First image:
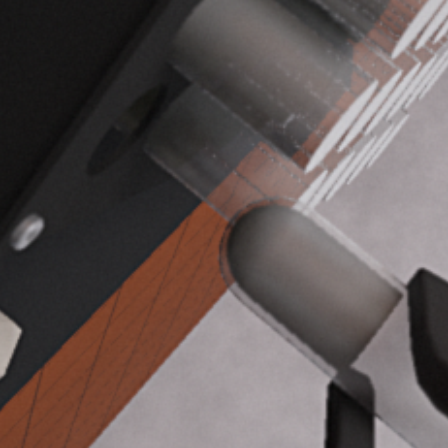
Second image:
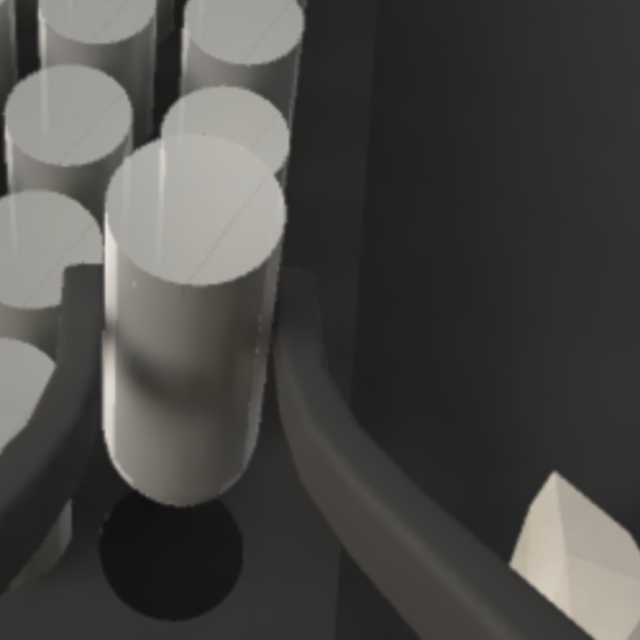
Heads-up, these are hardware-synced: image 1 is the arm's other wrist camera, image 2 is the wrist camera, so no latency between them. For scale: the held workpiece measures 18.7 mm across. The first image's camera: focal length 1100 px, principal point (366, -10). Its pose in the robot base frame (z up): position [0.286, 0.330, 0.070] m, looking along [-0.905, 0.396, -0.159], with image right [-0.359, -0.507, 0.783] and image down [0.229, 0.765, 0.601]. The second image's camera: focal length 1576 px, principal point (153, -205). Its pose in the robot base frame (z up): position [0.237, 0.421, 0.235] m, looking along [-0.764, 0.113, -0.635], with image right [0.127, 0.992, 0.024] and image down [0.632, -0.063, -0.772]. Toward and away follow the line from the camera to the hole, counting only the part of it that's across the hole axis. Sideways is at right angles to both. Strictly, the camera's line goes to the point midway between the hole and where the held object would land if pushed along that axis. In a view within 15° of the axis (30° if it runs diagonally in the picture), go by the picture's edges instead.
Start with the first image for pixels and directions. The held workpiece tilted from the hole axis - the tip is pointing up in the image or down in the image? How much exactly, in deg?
0.0°

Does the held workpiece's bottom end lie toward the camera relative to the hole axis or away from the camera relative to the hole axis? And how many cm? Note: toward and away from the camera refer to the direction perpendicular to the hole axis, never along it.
Toward, 0.01 cm

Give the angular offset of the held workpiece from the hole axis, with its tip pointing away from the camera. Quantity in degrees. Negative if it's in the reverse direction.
0.0
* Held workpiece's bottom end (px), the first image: (233, 218)
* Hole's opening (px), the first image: (127, 129)
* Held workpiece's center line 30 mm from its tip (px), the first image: (376, 337)
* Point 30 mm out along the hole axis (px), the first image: (265, 244)
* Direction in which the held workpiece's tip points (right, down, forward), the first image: [-0.78, -0.60, 0.16]
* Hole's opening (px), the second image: (171, 545)
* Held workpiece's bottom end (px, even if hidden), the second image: (178, 459)
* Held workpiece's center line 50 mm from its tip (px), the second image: (194, 216)
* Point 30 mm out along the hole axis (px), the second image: (179, 429)
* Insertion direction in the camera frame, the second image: [-0.02, 0.77, 0.64]
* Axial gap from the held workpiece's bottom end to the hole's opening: 2.32 cm
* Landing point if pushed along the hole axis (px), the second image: (172, 546)
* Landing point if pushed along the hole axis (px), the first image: (127, 130)
